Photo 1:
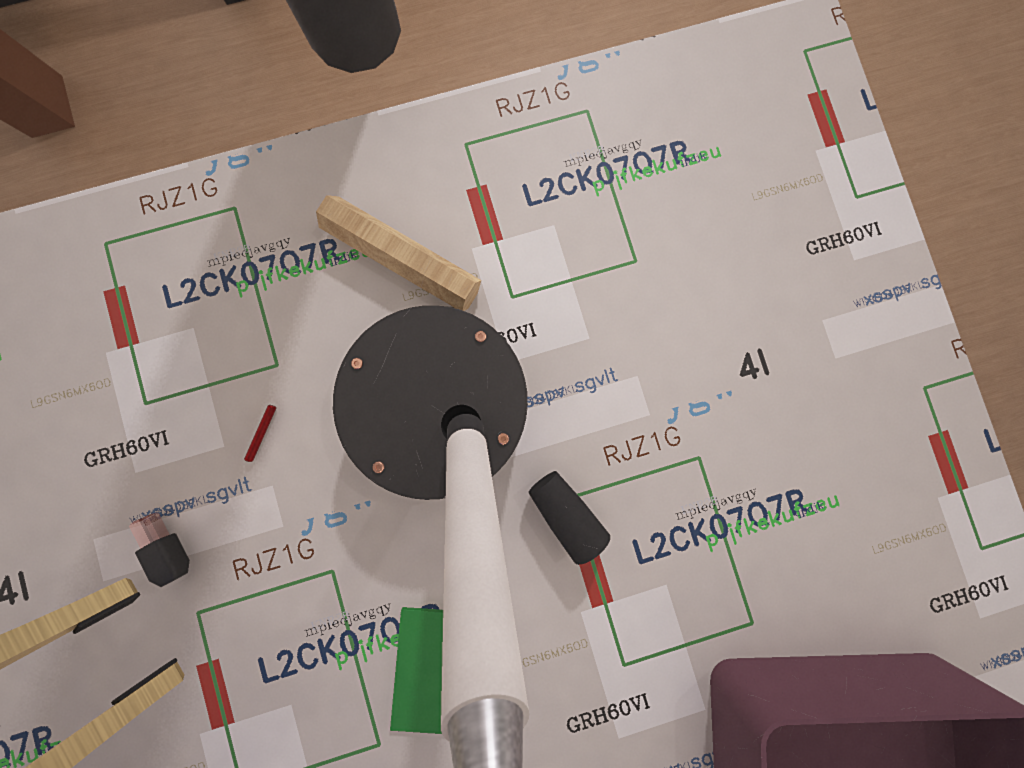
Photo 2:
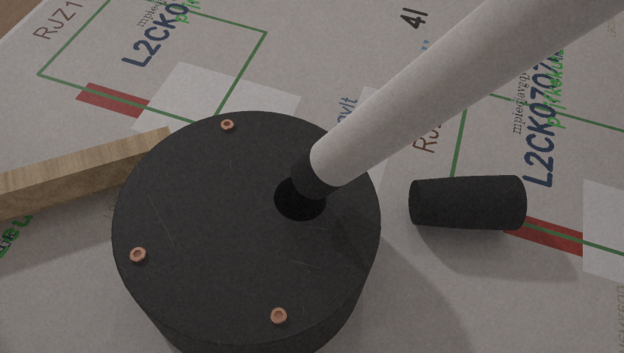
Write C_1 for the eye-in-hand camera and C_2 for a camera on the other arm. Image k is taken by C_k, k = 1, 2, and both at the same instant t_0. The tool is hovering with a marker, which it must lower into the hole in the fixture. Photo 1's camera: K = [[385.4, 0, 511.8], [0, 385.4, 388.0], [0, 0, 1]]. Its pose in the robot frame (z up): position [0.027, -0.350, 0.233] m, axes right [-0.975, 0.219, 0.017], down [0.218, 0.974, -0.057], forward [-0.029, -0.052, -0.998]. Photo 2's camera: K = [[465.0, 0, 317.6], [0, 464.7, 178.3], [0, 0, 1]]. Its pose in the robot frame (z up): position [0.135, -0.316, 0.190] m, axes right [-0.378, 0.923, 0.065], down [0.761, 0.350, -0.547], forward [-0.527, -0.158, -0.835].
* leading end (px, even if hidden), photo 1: (465, 429)
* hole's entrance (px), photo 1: (461, 424)
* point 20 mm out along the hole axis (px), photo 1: (456, 426)
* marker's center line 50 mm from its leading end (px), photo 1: (470, 498)
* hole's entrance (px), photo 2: (300, 197)
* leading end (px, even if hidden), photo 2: (310, 177)
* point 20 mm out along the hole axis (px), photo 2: (302, 167)
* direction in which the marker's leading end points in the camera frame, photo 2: [-0.49, 0.35, 0.80]
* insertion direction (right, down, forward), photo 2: [-0.06, 0.55, 0.83]
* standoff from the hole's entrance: 1.10 cm
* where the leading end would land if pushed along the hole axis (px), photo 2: (309, 194)
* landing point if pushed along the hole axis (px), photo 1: (467, 428)
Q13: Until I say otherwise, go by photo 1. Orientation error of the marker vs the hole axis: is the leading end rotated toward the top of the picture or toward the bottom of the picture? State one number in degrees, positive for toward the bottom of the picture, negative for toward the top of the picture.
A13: -26
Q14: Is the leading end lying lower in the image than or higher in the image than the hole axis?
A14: lower
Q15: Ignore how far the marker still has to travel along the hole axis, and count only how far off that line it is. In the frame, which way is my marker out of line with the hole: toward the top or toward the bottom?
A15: bottom
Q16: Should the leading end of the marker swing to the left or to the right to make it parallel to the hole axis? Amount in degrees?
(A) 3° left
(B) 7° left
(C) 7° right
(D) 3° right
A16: C
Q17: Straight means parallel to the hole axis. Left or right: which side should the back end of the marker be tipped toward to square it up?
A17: Left
